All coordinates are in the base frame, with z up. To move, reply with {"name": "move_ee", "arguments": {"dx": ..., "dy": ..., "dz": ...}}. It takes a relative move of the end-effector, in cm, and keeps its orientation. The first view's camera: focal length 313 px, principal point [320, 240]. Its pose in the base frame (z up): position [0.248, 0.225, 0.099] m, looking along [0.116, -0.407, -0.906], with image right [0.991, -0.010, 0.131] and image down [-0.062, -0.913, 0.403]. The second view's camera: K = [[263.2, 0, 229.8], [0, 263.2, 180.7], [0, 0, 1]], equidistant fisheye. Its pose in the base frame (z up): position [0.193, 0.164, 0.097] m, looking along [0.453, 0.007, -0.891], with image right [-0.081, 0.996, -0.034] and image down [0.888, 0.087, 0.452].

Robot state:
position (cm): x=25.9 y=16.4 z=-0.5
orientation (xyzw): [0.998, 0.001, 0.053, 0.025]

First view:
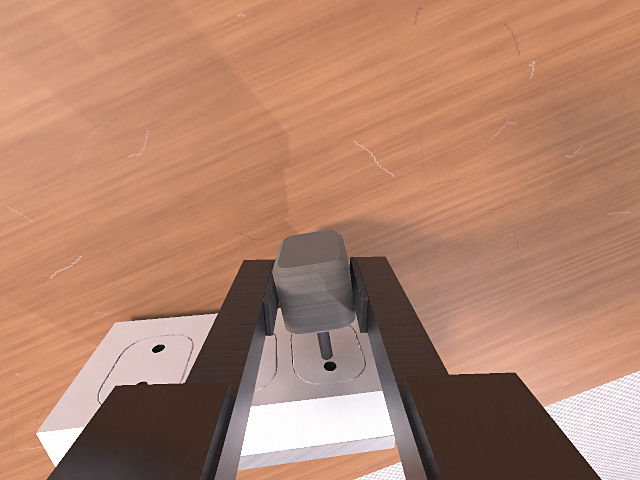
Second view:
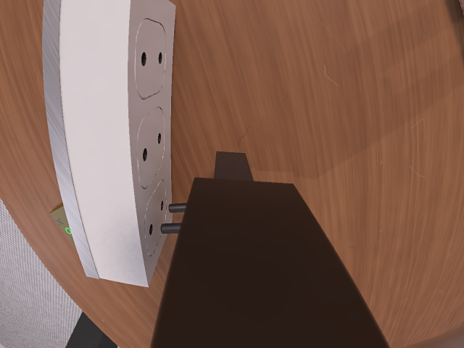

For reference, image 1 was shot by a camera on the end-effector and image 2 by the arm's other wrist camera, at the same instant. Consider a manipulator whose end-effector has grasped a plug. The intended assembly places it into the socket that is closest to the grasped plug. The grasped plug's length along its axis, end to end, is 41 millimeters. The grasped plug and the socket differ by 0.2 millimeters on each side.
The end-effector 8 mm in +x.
{"name": "move_ee", "arguments": {"dx": 0.8, "dy": 0.0, "dz": 0.0}}
